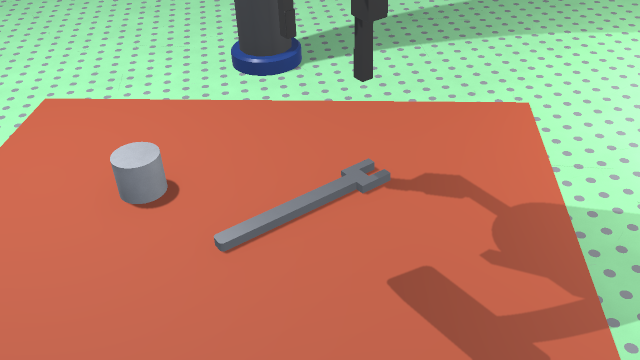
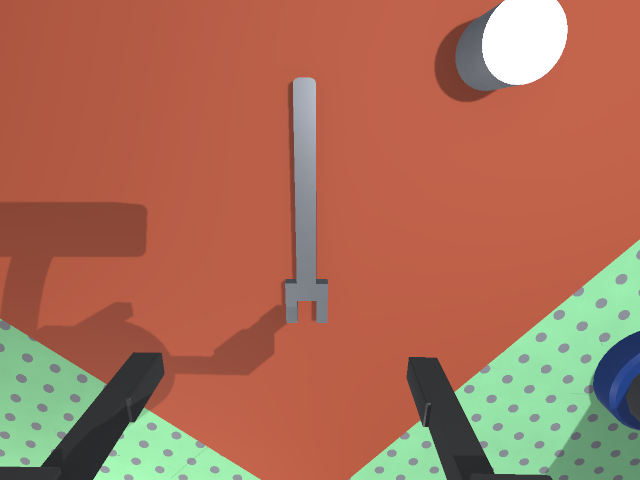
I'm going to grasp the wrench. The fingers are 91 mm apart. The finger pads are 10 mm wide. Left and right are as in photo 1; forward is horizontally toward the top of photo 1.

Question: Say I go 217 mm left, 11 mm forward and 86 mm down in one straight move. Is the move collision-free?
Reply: Yes.
